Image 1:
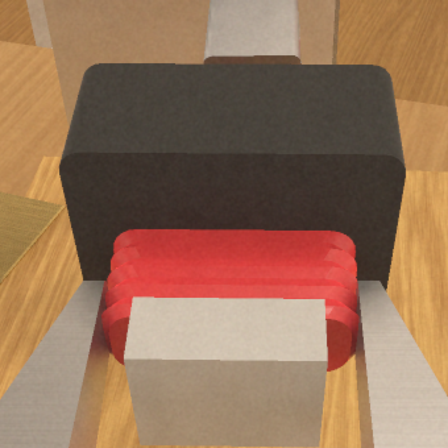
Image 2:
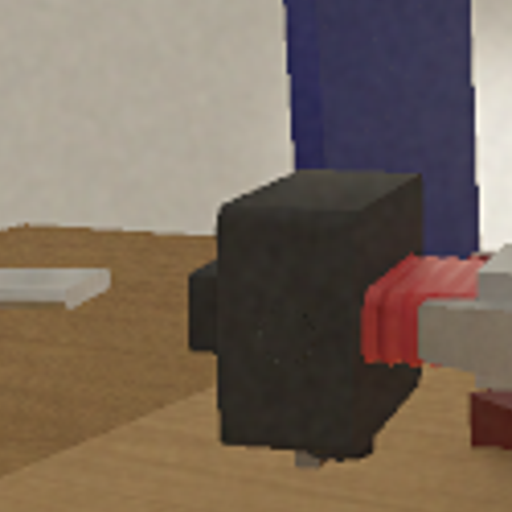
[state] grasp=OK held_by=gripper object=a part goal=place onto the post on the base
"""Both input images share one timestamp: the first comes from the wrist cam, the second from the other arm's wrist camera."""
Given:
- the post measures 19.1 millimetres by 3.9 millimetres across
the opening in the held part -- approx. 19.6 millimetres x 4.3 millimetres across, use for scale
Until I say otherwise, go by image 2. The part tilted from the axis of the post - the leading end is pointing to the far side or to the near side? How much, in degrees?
0 degrees
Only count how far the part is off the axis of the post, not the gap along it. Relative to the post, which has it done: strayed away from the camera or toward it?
toward
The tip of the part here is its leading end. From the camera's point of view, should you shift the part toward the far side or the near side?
The far side
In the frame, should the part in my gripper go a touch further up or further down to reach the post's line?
up
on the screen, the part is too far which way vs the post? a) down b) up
a
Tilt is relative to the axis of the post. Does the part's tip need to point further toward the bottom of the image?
Yes
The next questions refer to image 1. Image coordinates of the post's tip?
(252, 65)
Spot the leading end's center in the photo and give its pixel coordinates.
(240, 139)
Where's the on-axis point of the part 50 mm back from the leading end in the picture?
(229, 357)
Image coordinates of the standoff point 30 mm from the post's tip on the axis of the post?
(249, 151)
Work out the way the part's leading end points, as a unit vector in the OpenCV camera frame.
[0.02, -0.78, 0.63]
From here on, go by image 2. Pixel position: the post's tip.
(88, 288)
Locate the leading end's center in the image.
(218, 295)
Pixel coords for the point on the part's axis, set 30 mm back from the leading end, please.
(386, 305)
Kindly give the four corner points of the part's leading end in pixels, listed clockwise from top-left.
(187, 273), (245, 241), (246, 314), (188, 353)
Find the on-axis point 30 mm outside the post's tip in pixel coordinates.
(248, 288)
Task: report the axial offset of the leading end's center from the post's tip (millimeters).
25.1 mm
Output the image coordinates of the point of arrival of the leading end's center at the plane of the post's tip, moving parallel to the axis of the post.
(84, 294)
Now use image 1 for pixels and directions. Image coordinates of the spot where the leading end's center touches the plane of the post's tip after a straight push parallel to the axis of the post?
(243, 68)
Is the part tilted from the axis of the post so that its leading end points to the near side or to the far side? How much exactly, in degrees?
Near side, 3 degrees
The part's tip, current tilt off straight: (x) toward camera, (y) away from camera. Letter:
x
